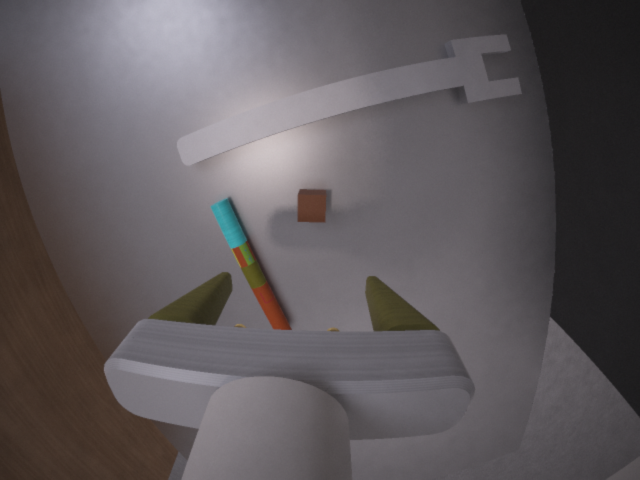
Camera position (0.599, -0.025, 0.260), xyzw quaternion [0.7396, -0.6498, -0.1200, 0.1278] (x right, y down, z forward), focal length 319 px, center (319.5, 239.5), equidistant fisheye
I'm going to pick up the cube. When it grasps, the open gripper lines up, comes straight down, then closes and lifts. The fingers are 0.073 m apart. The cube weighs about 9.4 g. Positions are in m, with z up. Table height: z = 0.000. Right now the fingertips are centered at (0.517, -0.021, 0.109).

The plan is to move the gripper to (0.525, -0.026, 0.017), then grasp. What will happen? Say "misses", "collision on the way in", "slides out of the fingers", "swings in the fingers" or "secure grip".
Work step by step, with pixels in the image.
Open fingertips: (268, 219) and (359, 221)
Their height above the table: 0.017 m
Way in: clear.
The fingers overlap it by 0.005 m from their tips.
Width at the pads: 0.021 m
Once gripped, the pads press on it head-on.
Weight: about 9.4 g
Center of mass: (312, 205), 0.009 m horizontally from the middle of where it's gripped
The pads can hold that.
Answer: secure grip

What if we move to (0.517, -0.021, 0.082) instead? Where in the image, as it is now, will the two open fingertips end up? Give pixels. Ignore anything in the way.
(243, 261) and (360, 264)

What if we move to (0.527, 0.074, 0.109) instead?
(91, 242) and (192, 246)

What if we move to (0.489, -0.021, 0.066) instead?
(247, 287) and (351, 290)
